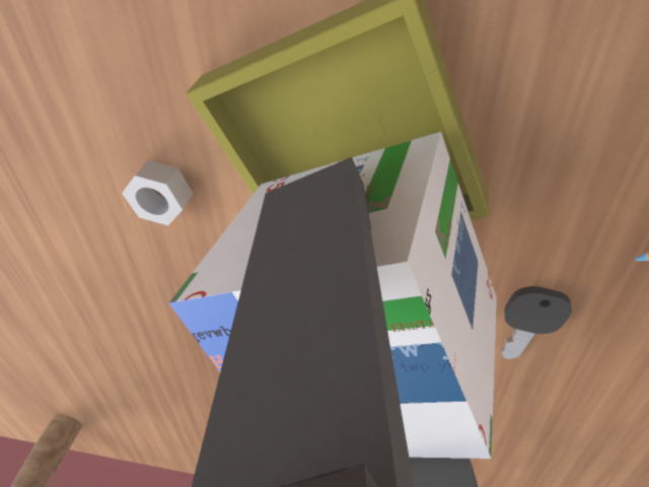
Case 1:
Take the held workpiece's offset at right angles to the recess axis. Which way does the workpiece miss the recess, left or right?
right
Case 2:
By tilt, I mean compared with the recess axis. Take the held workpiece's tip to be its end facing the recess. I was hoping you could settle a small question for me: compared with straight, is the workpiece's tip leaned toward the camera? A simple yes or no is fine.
No
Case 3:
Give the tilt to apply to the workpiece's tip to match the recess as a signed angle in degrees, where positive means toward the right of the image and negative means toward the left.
-6°
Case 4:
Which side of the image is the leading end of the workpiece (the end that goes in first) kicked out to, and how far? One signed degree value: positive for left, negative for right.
-6°
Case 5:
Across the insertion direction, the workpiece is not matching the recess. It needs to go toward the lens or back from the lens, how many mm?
Toward the lens, 22.0 mm.
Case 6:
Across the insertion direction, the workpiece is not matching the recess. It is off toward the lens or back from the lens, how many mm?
Back from the lens, 22.0 mm.
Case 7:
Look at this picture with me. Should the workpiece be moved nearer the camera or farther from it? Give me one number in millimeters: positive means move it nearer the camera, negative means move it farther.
+22.0 mm
